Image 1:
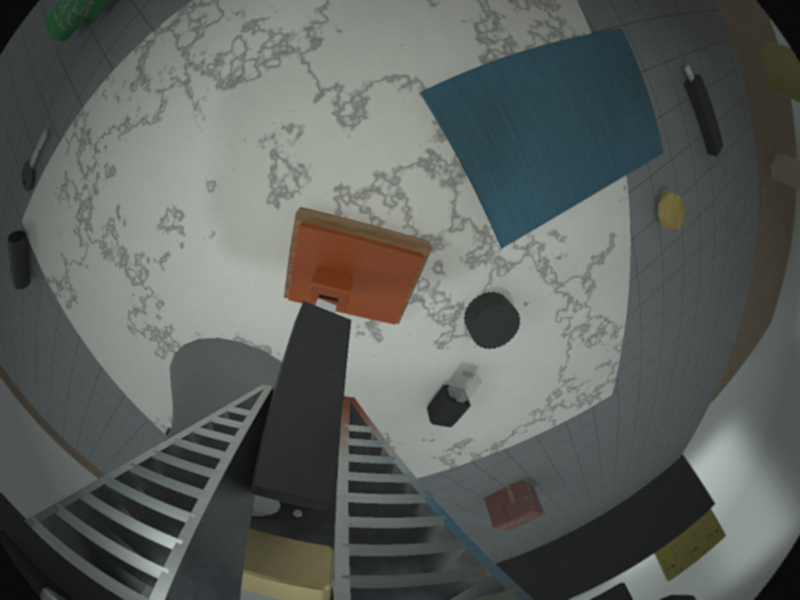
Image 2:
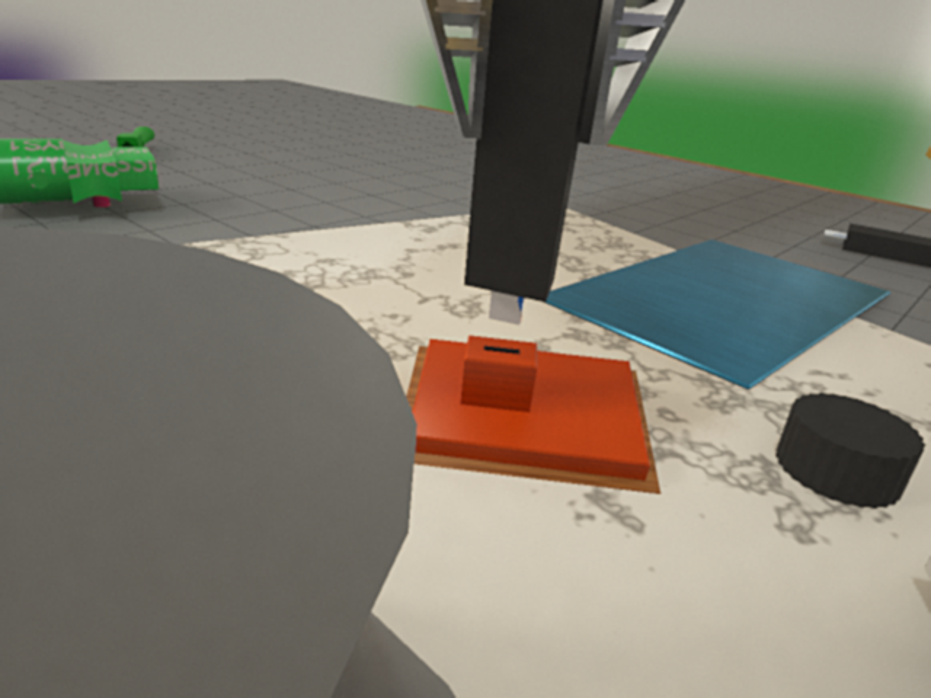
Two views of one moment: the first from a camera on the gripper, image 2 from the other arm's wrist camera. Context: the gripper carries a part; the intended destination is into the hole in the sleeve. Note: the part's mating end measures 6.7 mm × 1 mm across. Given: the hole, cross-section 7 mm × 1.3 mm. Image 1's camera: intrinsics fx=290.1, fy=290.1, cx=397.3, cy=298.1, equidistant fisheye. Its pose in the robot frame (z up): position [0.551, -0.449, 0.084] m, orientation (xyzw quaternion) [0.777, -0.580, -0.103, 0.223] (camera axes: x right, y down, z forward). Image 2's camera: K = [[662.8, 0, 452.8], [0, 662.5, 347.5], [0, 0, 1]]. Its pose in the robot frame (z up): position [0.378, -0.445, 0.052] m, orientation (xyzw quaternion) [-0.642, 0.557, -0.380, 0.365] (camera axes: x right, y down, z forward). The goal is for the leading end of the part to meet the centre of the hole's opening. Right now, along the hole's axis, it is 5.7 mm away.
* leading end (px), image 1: (326, 303)
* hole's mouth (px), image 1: (328, 298)
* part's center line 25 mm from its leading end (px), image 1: (314, 358)
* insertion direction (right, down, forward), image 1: [-0.05, -0.59, 0.80]
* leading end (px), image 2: (504, 320)
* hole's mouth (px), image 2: (501, 349)
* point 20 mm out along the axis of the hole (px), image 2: (513, 264)
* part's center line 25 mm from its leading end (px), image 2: (519, 206)
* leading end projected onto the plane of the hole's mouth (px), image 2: (501, 343)
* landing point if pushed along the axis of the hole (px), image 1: (329, 293)
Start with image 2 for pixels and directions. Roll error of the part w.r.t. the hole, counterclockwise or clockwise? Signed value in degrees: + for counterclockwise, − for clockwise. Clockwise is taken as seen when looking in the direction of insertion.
-11
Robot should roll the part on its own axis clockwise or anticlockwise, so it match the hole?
anticlockwise
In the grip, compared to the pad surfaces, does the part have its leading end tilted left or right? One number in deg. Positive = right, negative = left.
0
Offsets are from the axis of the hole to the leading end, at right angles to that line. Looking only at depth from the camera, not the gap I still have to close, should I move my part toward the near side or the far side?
Toward the near side.
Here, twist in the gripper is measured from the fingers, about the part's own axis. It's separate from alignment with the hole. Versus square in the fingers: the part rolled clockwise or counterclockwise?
clockwise
